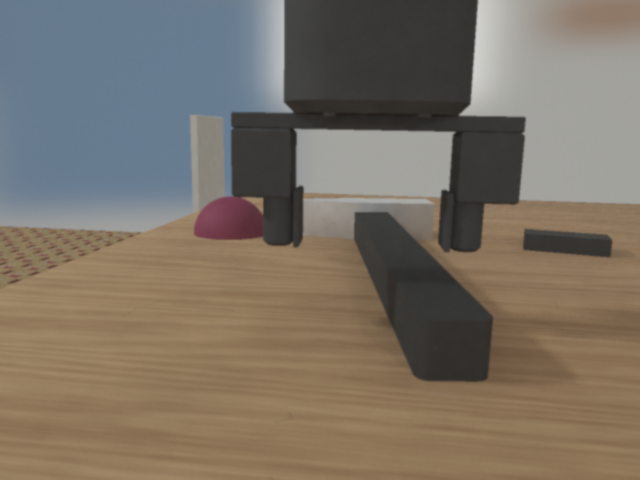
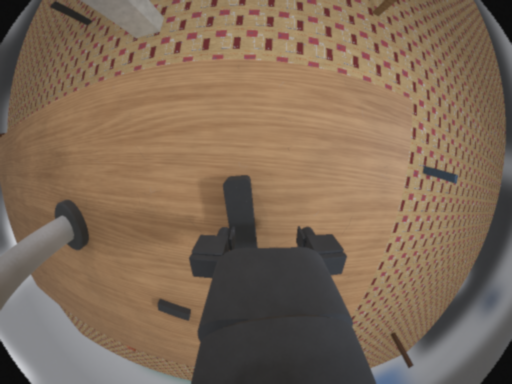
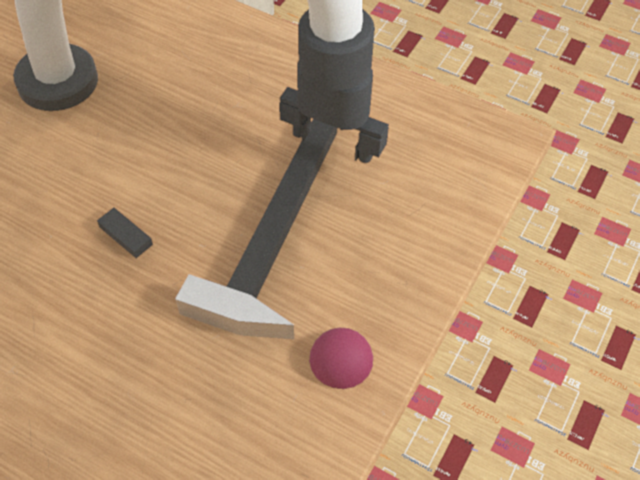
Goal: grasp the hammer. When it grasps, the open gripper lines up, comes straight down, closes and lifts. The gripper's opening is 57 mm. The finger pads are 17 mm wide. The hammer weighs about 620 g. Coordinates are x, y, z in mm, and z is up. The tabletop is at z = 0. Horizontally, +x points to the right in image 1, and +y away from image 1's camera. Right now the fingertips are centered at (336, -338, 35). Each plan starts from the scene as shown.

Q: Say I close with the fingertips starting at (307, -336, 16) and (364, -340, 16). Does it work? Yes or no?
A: No

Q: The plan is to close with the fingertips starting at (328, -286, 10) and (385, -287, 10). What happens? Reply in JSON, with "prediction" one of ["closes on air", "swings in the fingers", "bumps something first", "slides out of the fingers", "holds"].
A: {"prediction": "swings in the fingers"}

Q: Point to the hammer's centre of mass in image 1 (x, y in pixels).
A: (375, 222)

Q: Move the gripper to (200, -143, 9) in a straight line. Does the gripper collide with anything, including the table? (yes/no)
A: yes
